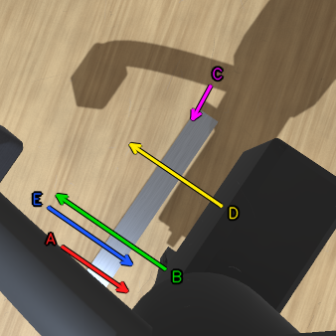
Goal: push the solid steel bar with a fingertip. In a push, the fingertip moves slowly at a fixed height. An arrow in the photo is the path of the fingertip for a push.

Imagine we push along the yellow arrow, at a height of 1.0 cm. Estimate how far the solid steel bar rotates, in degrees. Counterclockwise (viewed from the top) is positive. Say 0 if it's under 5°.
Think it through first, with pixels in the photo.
The push goes from (221, 205) to (131, 144).
In the photo, it goes mostly left.
The center of mass is at (145, 206).
The push's line passes above the center of mass.
Pushing left, above the center of mass, turns it counterclockwise.
Answer: 32
